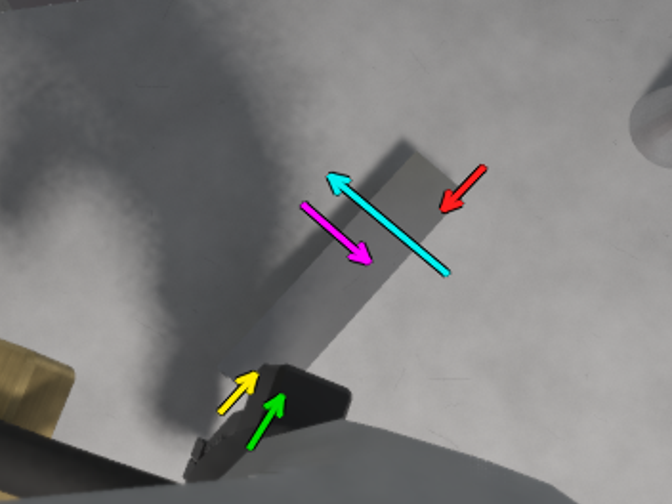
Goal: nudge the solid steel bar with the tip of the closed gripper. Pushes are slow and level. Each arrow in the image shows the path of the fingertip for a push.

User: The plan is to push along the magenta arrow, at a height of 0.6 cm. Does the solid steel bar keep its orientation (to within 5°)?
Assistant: No
